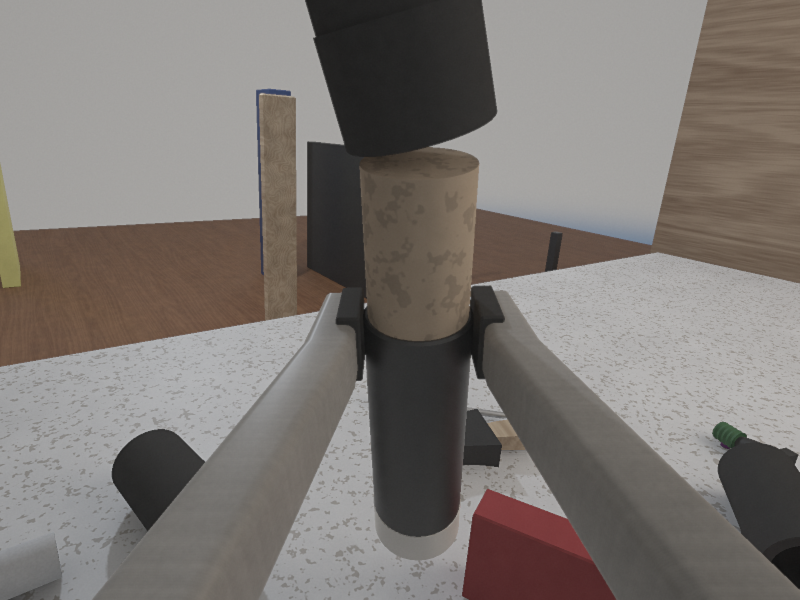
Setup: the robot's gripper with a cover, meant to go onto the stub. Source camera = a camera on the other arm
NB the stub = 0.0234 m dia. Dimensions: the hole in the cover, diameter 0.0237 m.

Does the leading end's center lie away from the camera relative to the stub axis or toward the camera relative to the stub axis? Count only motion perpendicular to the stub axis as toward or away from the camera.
Away
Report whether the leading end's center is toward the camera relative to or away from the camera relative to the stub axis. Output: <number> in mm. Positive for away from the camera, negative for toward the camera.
4.9
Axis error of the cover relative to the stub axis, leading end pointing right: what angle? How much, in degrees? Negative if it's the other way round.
13
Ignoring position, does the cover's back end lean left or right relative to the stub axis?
Left
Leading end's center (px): (420, 130)
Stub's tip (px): (418, 161)
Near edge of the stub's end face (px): (418, 179)
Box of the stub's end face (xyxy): [359, 146, 479, 179]
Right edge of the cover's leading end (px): (496, 111)
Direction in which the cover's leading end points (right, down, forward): [0.25, 0.84, 0.48]
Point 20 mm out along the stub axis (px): (419, 47)
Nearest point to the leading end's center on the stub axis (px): (419, 136)
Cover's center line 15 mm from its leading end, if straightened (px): (420, 46)
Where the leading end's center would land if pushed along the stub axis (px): (419, 155)
